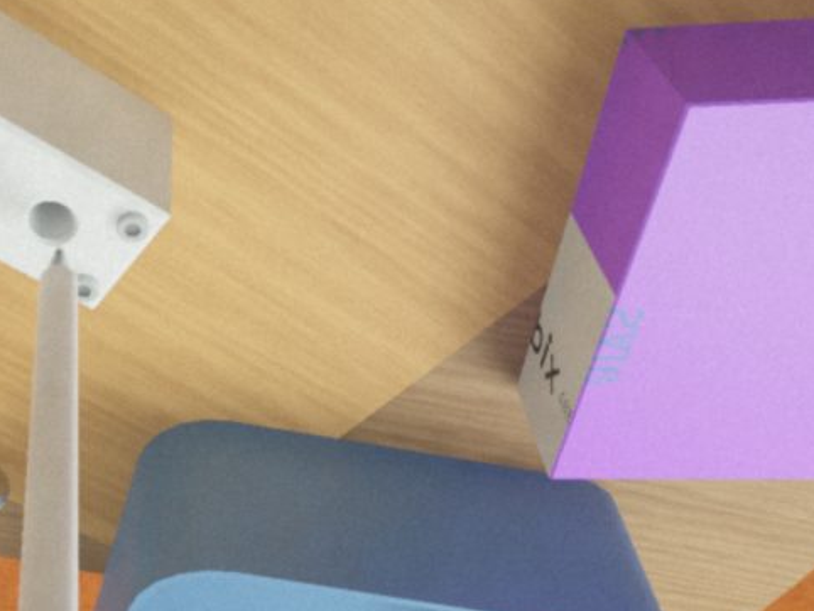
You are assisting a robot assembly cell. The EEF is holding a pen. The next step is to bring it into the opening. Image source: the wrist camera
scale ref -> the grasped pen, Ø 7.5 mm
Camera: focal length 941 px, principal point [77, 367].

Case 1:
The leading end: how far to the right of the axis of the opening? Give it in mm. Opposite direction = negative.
2.6

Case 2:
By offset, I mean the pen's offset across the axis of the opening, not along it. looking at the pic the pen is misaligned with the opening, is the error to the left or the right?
to the right

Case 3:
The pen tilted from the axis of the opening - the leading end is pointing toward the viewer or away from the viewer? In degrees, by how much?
7.3° away

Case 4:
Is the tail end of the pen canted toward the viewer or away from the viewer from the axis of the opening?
Toward

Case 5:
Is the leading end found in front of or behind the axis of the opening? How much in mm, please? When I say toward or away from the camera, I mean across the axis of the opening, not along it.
2.1 mm behind

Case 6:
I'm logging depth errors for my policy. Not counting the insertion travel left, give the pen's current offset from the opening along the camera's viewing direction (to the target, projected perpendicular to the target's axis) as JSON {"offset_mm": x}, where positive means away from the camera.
{"offset_mm": 2.1}

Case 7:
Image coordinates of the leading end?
[59, 245]

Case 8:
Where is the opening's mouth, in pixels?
[50, 223]

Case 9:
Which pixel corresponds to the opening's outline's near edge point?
[54, 203]

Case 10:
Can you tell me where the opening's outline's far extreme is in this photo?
[47, 242]

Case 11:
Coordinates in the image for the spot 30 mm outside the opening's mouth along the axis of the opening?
[33, 315]

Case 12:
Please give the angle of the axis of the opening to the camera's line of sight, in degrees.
34.8

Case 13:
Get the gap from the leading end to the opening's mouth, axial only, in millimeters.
4.2

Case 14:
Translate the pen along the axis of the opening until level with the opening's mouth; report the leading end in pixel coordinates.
[61, 233]

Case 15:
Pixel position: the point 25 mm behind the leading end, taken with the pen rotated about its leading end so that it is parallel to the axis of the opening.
[46, 323]
